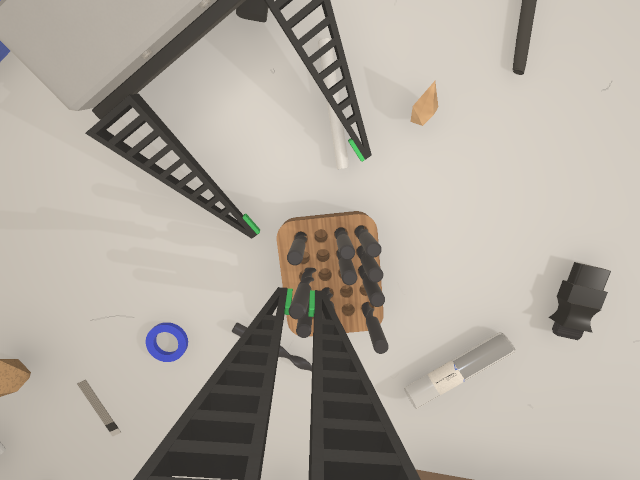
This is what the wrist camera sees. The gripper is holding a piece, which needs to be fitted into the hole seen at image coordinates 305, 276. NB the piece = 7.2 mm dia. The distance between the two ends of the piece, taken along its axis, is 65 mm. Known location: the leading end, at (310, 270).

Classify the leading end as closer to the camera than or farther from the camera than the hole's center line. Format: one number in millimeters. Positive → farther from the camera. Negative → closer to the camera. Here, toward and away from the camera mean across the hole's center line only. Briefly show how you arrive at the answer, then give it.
Leading end at (310, 270), hole at (305, 276)
Gap along the axis ≈ 0.4 mm
Pushed straight in, it lands at (310, 269)
Its miss has a component of 7.7 px closer to the camera
Scale that way ≈ 1.6 px/mm
Offset = 7.7 / 1.6 = 4.8 mm
Answer: -4.8

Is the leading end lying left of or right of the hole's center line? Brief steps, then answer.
Leading end at (310, 270), hole at (305, 276)
Gap along the axis ≈ 0.4 mm
Pushed straight in, it lands at (310, 269)
Its miss has a component of 4.2 px right
Scale that way ≈ 1.66 px/mm
Offset = 4.2 / 1.66 = 2.5 mm
Answer: right

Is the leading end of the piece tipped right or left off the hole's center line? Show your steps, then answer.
Leading end at (310, 270)
50 mm back along its center line: (301, 299)
If it were straight, that would be at (307, 300)
The difference has a component of 6.3 px left
At about 2.19 px/mm, that's 6.3 / 2.19 = 2.9 mm
Its back end leans asin(2.9 / 50) = 3° that way, so its leading end points right
Answer: right

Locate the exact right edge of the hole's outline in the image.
(311, 277)

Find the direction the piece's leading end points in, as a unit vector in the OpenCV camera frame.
[0.06, -0.18, 0.98]

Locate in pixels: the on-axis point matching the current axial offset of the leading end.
(305, 277)
